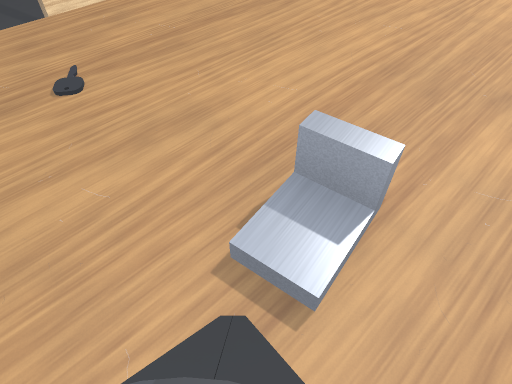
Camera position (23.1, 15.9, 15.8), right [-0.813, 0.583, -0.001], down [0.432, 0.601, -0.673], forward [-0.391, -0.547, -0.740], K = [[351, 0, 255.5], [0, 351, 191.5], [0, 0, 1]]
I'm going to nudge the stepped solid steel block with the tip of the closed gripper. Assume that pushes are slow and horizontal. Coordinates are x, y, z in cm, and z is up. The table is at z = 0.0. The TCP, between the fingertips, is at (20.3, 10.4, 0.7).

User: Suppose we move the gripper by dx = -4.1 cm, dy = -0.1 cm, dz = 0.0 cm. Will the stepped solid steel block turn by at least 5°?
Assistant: Yes.

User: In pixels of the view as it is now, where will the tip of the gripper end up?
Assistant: (303, 271)

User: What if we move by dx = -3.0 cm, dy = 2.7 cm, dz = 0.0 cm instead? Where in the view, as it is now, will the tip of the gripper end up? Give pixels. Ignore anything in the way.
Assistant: (326, 333)
